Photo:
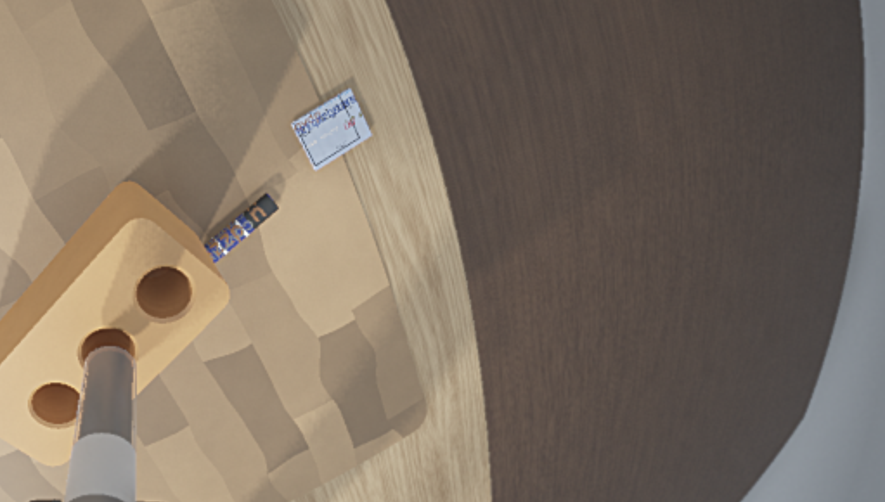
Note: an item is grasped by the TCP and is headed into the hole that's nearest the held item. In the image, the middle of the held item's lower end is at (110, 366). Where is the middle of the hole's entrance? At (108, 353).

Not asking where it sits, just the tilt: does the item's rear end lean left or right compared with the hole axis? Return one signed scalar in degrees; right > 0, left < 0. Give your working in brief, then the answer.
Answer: Tip at (110, 366)
50 mm back along its center line: (102, 473)
If it were straight, that would be at (119, 463)
The difference has a component of 18.3 px left
At about 3.8 px/mm, that's 18.3 / 3.8 = 4.8 mm
Its rear end leans asin(4.8 / 50) = 6° that way, so its tip points right
Final answer: -6
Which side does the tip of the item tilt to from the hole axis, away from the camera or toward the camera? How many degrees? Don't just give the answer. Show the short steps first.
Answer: If it were straight, the item would be seen about 31° from end-on
It's seen about 36° from end-on
Its rear end leans 36 - 31 = 5° away from the camera, so its tip points toward the camera
Final answer: toward, 5°
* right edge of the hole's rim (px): (135, 351)
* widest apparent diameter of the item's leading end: 47 px
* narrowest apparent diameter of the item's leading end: 38 px
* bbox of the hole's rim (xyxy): [80, 329, 135, 376]
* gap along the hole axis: 8.7 mm
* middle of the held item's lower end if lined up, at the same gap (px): (109, 366)
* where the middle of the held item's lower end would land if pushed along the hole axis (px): (109, 353)
